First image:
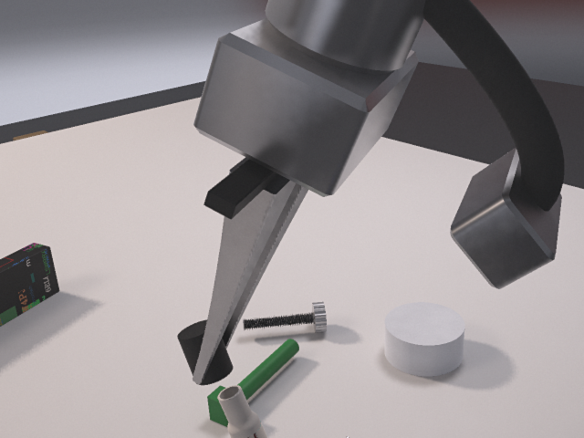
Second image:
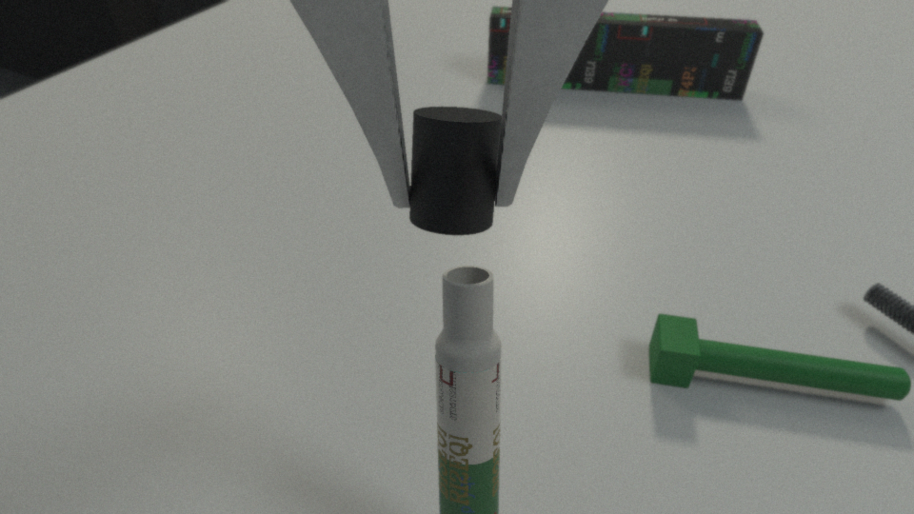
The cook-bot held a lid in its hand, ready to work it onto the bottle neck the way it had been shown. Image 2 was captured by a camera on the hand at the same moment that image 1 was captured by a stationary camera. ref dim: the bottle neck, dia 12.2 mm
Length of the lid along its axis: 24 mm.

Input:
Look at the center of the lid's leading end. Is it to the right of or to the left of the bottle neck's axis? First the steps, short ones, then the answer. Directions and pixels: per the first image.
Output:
Leading end at x=214, y=374, bottle neck at x=229, y=392
Gap along the axis ≈ 13.2 mm
Pushed straight on, it lands at x=224, y=397
Its miss has a component of 5.9 px to the left
Scale that way ≈ 2.12 px/mm
Offset = 5.9 / 2.12 = 2.8 mm
Answer: left
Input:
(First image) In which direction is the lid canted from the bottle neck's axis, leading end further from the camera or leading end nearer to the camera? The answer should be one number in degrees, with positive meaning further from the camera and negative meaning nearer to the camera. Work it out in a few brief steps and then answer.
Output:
Leading end at x=214, y=374
20 mm back along its center line: x=199, y=337
If it were straight, that would be at x=198, y=338
The difference has a component of 0.9 px further from the camera
At about 0.83 px/mm, that's 0.9 / 0.83 = 1.1 mm
Its rear end leans asin(1.1 / 20) = 3° that way, so its leading end points nearer to the camera
Answer: -3
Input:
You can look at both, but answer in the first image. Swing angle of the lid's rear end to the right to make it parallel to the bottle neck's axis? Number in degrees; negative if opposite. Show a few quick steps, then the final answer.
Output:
Leading end at x=214, y=374
20 mm back along its center line: x=199, y=337
If it were straight, that would be at x=198, y=338
The difference has a component of 2.1 px to the right
At about 2.19 px/mm, that's 2.1 / 2.19 = 1.0 mm
Its rear end leans asin(1.0 / 20) = 3° that way, so its leading end points to the left
Answer: -3
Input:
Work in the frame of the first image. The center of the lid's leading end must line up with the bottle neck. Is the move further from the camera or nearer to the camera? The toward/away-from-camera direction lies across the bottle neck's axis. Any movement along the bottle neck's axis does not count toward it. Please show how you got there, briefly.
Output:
The first image: leading end at x=214, y=374, bottle neck at x=229, y=392
The second image: leading end at x=451, y=221, bottle neck at x=467, y=275
Let g be the gap along the axis, d the offset away from the first image's camera, and s the offset to the right in the first image
s ≈ -2.8 mm
In the first image it looks 10.5 mm out along the axis: 0.89 g + 0.46 d = 10.5
In the second image it looks -3.8 mm across the axis (right is positive): 0.75 d + 0.67 s = -3.8
Solving: g = 13.1 mm, d = -2.6 mm
Answer: further
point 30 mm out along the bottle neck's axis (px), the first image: x=205, y=340
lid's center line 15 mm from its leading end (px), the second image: x=455, y=156
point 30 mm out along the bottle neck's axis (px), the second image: x=467, y=148
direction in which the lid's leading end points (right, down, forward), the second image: [-0.06, 0.92, 0.38]
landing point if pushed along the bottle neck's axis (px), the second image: x=451, y=274
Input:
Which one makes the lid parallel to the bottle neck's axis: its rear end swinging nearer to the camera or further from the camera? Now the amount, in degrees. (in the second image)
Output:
0°
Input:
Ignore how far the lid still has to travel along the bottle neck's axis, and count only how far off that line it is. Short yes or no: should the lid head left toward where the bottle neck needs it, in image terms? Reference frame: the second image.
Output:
No
